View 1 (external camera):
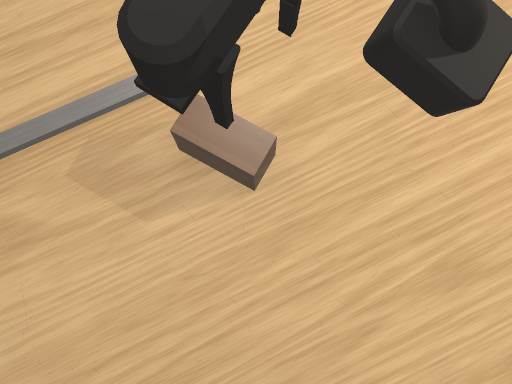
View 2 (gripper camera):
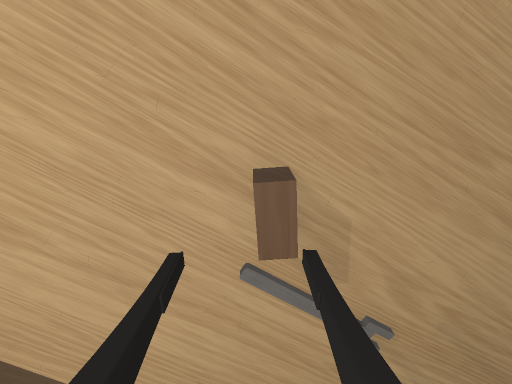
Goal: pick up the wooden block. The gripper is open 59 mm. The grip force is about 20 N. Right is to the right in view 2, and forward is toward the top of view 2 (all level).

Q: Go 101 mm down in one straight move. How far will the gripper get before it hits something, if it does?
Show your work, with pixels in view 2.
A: Path of the gripper's tip: (243, 257) to (247, 192)
Height above the table: 110 mm to 9 mm
After 65 mm, a finger hits the wooden block at (286, 202).
Answer: About 65 mm
